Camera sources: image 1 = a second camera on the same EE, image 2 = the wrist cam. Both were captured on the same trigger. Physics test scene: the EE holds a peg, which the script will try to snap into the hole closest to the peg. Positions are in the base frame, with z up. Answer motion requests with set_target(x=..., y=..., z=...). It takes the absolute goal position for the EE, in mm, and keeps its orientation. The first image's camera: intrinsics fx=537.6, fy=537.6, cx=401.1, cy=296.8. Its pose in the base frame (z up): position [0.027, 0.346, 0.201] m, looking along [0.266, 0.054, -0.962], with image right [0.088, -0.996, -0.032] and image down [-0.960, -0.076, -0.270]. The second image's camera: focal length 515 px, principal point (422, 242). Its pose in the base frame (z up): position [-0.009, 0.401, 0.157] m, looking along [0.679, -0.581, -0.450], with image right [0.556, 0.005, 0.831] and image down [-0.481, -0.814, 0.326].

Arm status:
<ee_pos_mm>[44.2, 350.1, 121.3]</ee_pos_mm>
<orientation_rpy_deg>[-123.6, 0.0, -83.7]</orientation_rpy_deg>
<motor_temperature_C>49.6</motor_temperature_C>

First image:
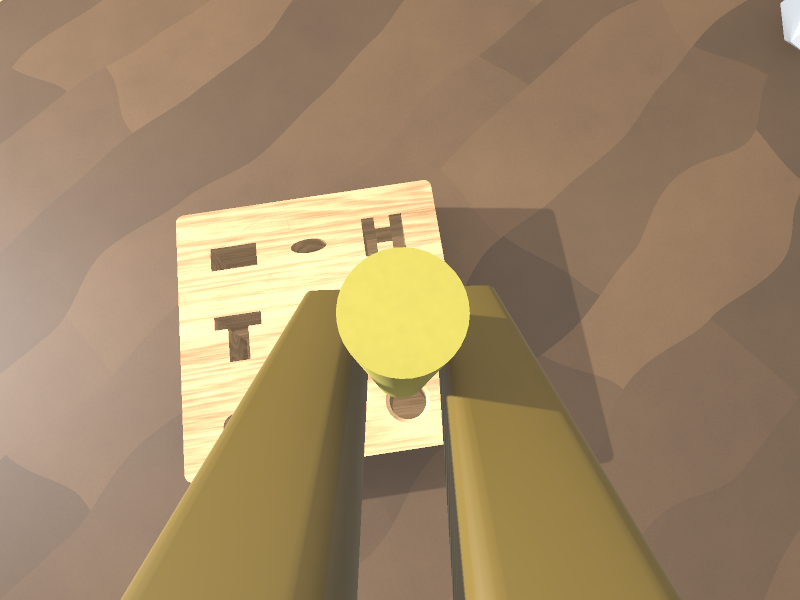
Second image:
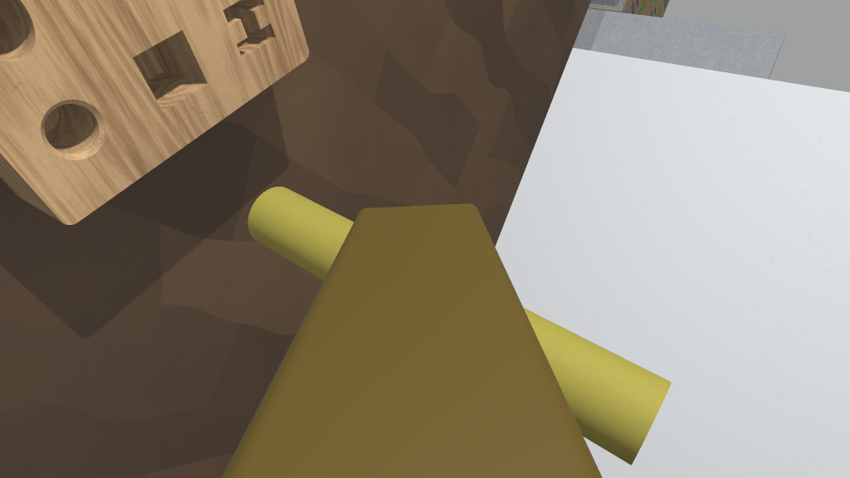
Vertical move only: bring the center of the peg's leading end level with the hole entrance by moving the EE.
set_target(x=44.2, y=350.1, z=53.7)
